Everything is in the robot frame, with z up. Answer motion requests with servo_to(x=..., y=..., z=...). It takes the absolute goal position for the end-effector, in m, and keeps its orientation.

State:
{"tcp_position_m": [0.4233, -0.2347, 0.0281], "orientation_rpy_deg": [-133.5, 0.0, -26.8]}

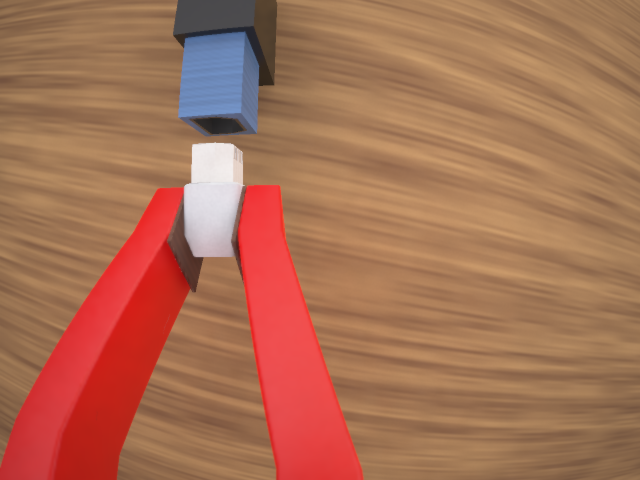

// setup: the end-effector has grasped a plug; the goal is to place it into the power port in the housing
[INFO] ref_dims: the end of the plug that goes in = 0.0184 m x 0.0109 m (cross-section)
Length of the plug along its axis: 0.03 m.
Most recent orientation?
[-133.5, 0.0, -26.8]
